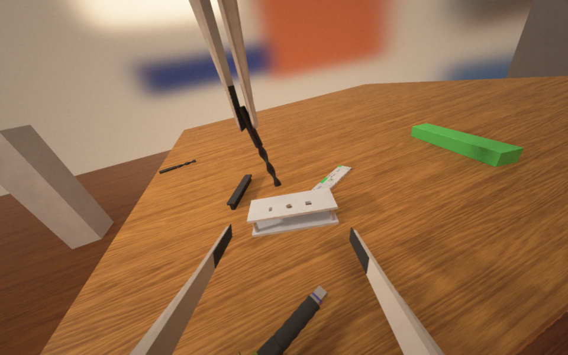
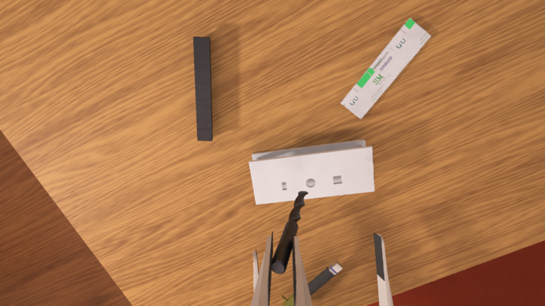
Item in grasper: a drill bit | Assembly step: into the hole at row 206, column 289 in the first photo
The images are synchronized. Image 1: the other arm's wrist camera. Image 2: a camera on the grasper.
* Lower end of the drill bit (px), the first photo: (278,185)
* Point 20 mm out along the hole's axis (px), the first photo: (286,191)
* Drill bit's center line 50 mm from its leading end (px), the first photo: (258,144)
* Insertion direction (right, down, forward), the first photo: [0.18, 0.86, 0.48]
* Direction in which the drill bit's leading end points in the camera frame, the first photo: [0.37, 0.81, 0.45]
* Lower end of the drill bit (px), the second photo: (303,193)
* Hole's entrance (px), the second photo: (310,183)
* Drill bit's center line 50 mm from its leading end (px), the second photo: (291,228)
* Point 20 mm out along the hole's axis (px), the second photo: (312,192)
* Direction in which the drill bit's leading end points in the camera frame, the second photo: [0.23, -0.28, 0.93]
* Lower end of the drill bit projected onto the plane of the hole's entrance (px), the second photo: (301,179)
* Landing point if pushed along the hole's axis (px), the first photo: (282,205)

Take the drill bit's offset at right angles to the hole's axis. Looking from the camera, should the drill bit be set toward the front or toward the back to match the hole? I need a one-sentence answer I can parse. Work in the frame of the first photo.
It should be set toward the front.

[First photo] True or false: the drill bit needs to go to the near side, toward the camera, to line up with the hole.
True

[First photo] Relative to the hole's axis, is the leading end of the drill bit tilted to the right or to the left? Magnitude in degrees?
Right, 11°

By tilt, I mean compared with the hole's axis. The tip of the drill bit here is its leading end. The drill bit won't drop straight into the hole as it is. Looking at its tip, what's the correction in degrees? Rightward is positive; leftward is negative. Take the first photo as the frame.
-11°

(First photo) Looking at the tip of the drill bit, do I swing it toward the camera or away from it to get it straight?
Away

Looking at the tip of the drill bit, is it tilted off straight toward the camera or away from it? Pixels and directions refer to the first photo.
Toward

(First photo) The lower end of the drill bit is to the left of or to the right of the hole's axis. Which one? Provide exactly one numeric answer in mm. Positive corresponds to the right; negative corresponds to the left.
-6.9

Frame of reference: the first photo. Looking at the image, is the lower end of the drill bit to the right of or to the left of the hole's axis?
Left

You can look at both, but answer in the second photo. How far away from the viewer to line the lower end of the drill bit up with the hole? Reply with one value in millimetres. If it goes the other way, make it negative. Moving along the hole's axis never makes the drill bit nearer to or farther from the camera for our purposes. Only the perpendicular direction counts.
4.2

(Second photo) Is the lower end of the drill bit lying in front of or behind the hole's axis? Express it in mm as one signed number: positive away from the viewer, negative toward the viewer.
-4.2
